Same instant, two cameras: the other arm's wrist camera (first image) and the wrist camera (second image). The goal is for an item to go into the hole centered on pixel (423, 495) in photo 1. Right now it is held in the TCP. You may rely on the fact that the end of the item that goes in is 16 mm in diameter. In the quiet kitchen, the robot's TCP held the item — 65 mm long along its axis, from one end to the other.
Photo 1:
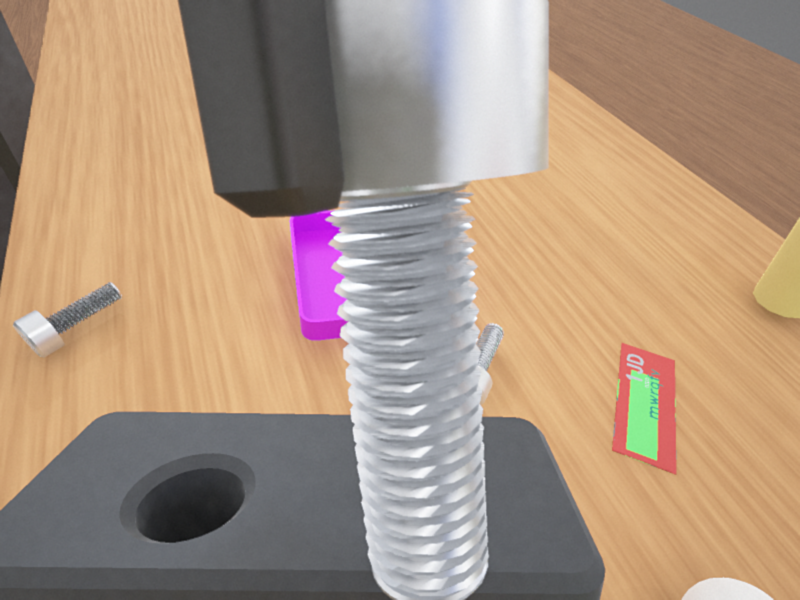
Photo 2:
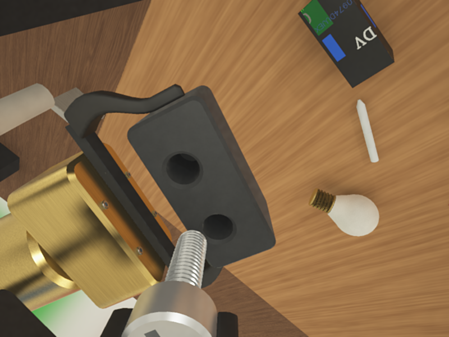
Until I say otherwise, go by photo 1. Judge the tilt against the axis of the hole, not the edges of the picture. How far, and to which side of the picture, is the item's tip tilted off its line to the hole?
6° to the right
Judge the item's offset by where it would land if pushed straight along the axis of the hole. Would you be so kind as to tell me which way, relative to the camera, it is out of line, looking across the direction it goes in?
Toward the camera
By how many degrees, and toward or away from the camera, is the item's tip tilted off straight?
3 degrees, toward the camera.
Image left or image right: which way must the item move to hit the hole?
Image left
